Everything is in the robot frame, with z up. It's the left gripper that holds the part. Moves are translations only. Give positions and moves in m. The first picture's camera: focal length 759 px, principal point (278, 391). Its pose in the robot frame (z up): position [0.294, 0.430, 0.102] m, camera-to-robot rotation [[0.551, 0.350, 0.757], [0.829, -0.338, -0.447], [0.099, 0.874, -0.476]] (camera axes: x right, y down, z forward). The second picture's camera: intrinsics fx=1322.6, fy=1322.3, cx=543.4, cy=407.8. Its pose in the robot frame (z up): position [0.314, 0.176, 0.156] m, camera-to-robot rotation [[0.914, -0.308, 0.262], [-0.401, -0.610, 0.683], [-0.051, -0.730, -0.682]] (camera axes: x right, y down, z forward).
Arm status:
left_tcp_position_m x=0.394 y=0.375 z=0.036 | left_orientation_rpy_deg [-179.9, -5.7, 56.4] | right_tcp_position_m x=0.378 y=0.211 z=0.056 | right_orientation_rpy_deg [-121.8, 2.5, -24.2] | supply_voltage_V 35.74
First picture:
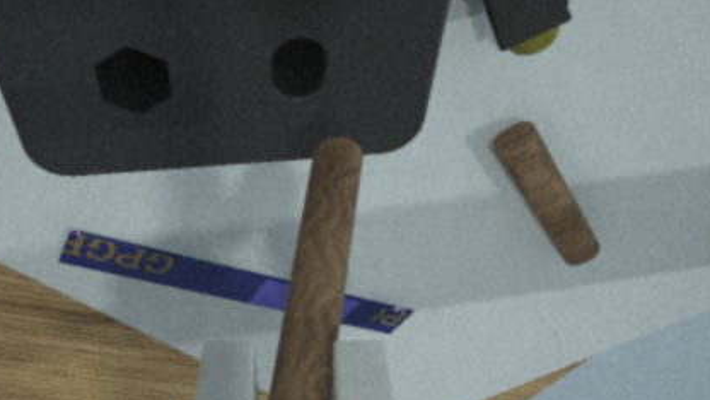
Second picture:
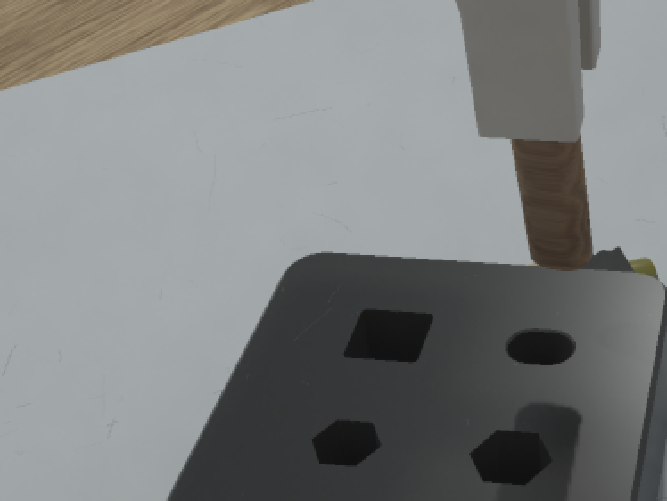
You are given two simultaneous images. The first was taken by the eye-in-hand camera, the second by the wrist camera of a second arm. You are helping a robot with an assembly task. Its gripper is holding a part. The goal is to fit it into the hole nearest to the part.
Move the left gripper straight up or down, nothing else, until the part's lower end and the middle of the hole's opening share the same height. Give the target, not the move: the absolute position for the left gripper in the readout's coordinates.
x=0.394 y=0.375 z=0.014
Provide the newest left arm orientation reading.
[-179.9, -5.7, 56.4]
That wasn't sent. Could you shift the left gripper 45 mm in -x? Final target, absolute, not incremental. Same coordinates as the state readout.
x=0.349 y=0.375 z=0.036
